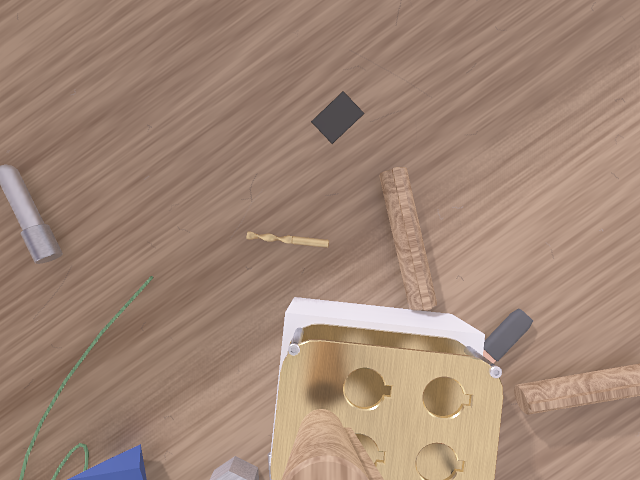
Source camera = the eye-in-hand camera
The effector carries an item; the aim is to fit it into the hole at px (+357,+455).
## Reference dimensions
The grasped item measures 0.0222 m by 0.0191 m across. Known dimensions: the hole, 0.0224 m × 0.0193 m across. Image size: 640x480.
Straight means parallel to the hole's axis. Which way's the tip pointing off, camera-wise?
Away from the camera.
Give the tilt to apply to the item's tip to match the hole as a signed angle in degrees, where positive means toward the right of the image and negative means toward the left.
+2.8°
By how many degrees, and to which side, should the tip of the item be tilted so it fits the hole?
2.8° to the right
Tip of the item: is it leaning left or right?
Left.
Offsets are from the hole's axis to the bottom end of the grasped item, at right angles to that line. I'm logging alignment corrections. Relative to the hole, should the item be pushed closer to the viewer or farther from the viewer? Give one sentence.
It should be pushed farther from the viewer.
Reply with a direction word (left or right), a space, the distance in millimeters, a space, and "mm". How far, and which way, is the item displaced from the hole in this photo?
left 15.8 mm
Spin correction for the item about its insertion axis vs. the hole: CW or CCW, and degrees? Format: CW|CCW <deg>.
CW 6.1
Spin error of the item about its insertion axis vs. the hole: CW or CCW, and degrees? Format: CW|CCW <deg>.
CCW 6.1
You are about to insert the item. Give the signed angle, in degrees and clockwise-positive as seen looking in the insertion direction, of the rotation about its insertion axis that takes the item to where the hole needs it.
+6.1°
